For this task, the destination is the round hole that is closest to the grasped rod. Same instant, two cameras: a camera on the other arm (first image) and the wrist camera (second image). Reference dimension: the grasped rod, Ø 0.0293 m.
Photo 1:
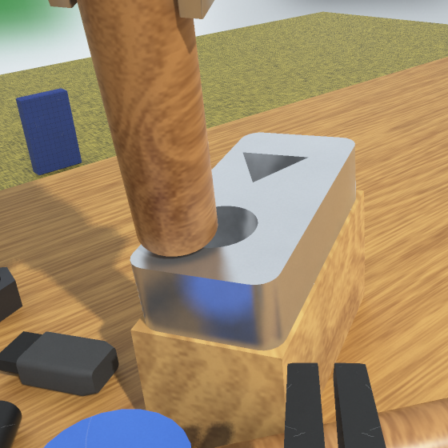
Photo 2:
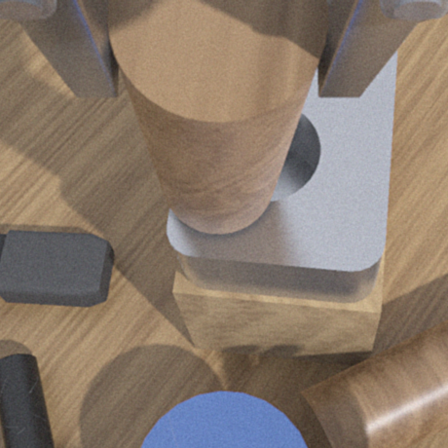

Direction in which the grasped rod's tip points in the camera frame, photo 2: [0.00, 0.15, 0.99]
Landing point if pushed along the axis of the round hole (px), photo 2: (220, 186)
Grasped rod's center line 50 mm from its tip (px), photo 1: (155, 110)
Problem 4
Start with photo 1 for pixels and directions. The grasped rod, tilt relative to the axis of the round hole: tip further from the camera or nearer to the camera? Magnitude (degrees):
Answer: Further, 14.5°
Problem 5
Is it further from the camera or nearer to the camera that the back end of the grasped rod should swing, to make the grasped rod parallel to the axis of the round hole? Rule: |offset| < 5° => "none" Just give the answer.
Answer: Further
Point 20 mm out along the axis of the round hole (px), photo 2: (259, 111)
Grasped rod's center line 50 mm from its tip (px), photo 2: (218, 120)
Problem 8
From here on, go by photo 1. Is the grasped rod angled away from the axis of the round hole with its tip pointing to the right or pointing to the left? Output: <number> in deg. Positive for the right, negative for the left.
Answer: -0.8
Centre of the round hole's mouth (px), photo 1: (218, 225)
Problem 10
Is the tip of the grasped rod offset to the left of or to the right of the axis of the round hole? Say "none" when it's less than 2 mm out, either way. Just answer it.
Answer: Left
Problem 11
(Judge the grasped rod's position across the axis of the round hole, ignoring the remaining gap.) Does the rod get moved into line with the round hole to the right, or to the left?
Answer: right
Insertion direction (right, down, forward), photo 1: [0.08, 0.85, 0.52]
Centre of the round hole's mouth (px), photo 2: (264, 150)
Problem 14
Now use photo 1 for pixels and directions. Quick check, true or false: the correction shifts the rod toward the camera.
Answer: False
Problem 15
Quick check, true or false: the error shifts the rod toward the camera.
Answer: True
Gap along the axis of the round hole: 5.4 mm
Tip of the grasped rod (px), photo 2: (218, 177)
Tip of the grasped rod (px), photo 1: (177, 226)
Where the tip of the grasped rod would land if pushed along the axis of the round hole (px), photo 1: (179, 238)
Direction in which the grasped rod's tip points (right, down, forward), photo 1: [0.02, 0.70, 0.72]
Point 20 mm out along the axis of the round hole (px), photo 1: (210, 178)
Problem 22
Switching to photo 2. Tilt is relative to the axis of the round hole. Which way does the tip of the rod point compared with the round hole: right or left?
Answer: Left
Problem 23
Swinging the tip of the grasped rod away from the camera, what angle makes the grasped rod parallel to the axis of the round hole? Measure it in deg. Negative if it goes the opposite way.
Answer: -13.9
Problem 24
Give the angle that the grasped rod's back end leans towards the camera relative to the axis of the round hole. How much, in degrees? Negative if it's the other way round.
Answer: 13.9
